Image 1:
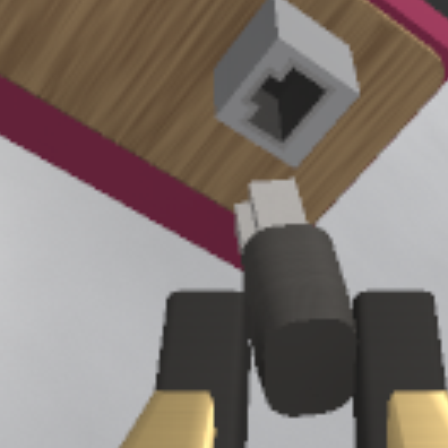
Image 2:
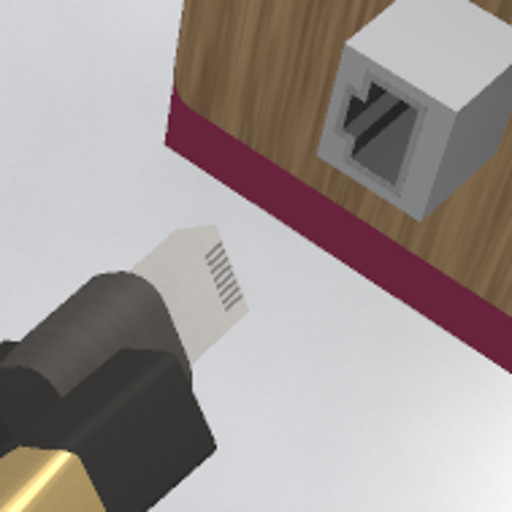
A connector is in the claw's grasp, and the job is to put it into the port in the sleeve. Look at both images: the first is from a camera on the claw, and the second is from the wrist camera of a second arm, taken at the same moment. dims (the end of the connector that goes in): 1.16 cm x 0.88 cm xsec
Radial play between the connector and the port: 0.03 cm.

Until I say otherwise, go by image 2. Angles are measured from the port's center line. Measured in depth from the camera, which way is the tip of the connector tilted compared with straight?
Away from the camera
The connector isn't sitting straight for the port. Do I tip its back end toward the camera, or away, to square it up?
Away
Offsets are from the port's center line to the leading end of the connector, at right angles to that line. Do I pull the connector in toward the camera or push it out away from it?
Pull it in toward the camera, 3.9 mm.
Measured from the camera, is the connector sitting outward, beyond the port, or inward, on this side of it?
Outward
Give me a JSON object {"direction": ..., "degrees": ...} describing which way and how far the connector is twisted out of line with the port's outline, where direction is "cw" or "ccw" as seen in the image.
{"direction": "ccw", "degrees": 38}
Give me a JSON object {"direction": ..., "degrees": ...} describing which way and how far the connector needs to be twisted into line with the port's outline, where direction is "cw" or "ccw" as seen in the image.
{"direction": "cw", "degrees": 38}
